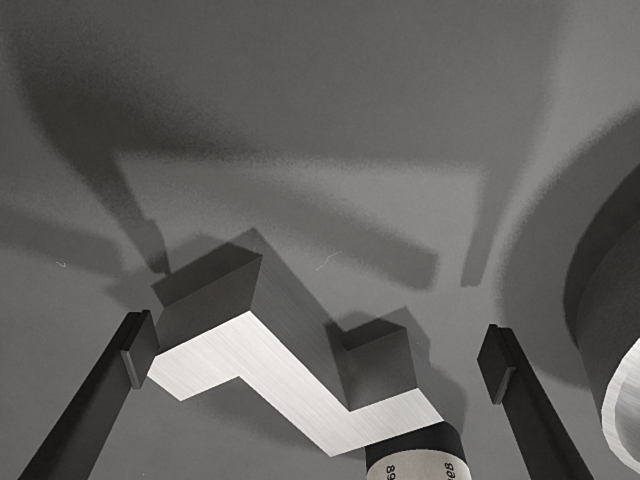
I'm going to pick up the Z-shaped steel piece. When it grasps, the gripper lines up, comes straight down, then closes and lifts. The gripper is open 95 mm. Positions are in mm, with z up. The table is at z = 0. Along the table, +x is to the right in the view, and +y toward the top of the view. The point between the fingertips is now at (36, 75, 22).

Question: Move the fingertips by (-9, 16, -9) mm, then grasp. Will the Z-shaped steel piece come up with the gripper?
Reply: No.
